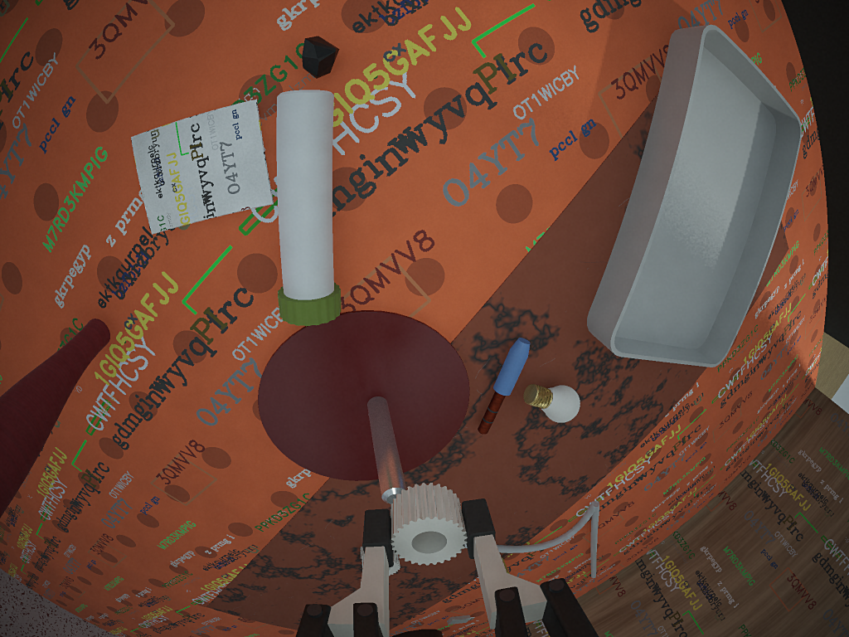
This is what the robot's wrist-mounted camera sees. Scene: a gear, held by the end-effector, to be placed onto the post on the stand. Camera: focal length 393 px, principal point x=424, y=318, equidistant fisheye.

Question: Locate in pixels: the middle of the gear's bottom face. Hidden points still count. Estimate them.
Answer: x=425, y=508

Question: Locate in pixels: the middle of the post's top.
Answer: x=395, y=499

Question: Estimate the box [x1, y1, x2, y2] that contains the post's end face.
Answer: [386, 493, 404, 504]

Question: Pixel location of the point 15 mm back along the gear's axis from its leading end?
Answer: x=428, y=535

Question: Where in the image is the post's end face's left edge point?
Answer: x=386, y=501

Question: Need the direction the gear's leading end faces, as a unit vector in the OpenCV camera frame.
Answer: [-0.07, -0.28, 0.96]

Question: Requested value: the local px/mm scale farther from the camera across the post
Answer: 1.5

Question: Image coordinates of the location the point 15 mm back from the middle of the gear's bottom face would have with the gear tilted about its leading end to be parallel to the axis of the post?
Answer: x=434, y=538

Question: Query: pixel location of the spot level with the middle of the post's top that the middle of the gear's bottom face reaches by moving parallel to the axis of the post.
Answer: x=423, y=502

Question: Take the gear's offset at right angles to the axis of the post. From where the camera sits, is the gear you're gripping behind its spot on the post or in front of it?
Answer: Behind

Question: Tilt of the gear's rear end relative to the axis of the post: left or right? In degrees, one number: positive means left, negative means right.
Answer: 6.6

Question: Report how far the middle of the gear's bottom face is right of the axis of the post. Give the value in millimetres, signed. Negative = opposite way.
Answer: 10.7

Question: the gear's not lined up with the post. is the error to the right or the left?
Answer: to the right

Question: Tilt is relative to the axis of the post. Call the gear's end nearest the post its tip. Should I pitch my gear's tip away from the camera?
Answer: No.

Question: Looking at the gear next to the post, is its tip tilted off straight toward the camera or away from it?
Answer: Its tip is tilted off away from the camera.
